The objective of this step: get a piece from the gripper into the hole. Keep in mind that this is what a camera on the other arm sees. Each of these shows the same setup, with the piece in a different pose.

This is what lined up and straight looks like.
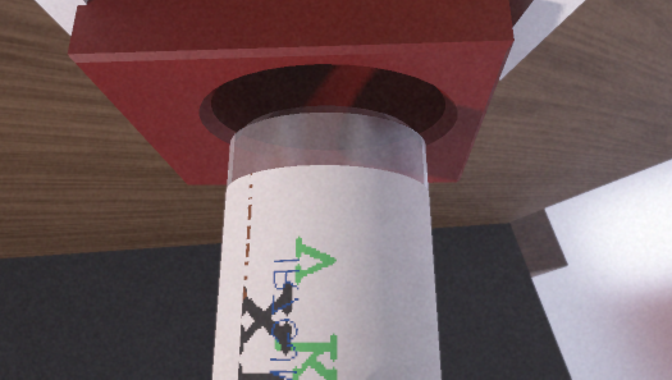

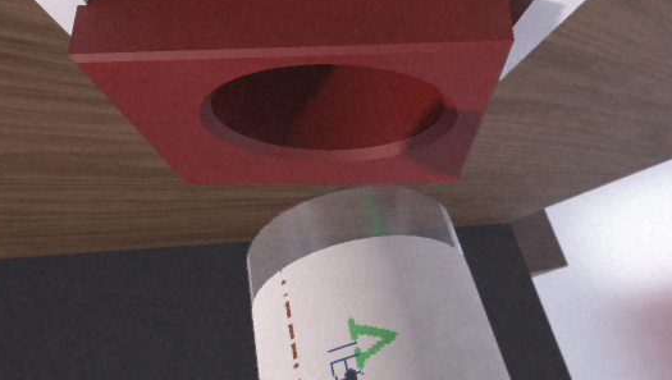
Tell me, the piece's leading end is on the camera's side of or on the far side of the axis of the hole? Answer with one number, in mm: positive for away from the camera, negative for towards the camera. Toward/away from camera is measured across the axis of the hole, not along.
1.5

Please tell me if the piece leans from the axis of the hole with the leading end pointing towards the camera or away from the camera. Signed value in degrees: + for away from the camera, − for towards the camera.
19
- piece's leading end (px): [347, 237]
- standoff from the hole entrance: 20.9 mm

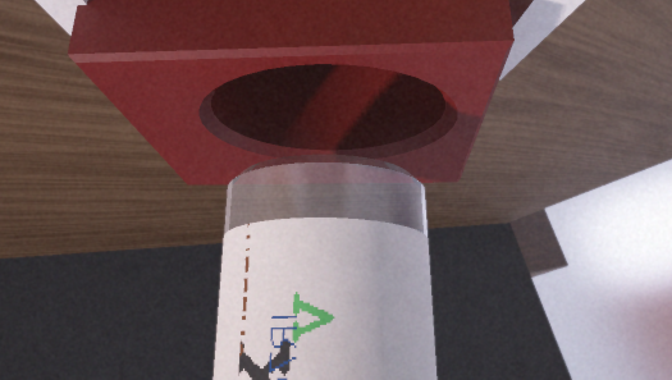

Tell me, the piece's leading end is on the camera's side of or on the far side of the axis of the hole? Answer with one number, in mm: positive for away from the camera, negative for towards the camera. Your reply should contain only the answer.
2.5

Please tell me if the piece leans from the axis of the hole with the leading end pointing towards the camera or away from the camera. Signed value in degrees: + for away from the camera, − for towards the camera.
0
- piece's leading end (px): [325, 182]
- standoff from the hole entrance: 10.8 mm

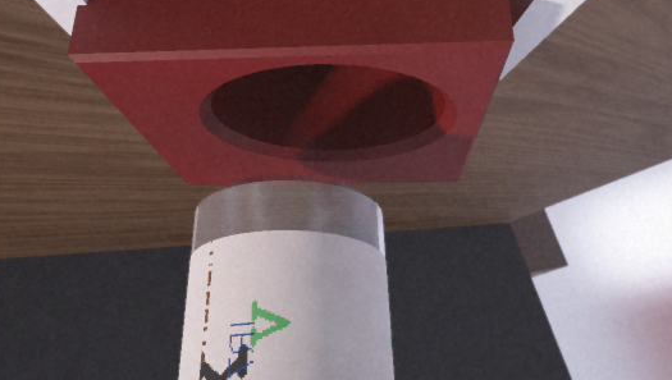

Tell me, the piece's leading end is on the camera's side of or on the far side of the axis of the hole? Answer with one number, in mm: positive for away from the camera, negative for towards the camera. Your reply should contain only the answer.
10.7

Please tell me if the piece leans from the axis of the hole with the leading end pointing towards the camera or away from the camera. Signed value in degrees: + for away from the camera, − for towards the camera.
8
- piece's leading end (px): [289, 208]
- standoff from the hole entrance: 13.7 mm

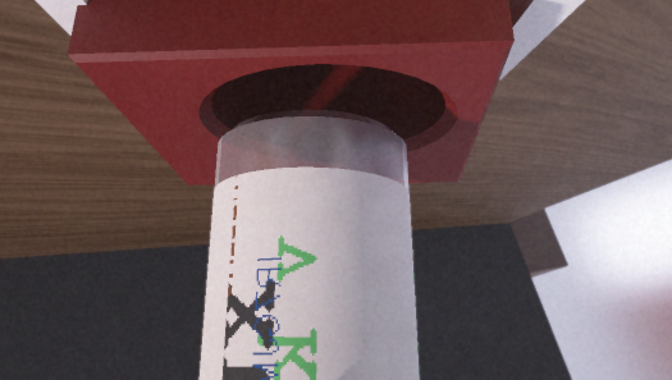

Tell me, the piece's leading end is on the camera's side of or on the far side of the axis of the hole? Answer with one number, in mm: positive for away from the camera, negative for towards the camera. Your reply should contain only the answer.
3.8

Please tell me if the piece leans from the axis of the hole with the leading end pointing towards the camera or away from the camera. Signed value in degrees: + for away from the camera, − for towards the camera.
0
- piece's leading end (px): [312, 141]
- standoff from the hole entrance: 2.4 mm

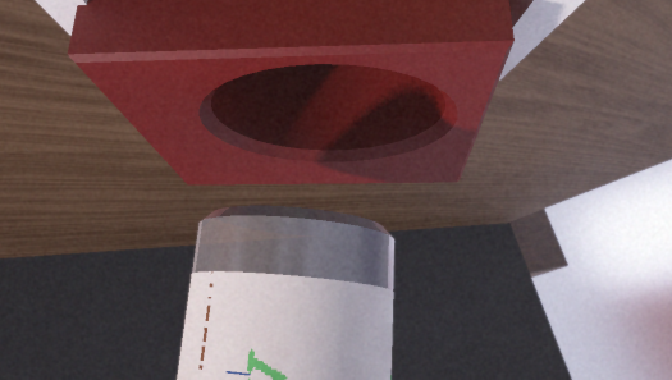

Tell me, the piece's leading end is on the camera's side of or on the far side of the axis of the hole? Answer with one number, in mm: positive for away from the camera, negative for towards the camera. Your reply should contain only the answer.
6.1

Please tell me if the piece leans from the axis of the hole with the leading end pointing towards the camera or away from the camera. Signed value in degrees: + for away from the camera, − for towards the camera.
-4
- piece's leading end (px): [297, 222]
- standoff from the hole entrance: 17.4 mm
